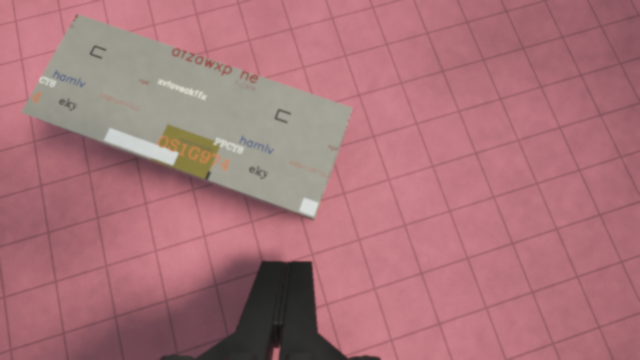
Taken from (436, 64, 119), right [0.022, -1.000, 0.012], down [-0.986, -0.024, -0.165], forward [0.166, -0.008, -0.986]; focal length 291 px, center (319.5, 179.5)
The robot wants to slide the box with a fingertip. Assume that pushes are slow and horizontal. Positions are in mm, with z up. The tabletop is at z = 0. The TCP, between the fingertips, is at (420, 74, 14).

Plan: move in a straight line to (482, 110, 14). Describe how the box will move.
It slides, and turns counterclockwise by about 20° (seen from above).
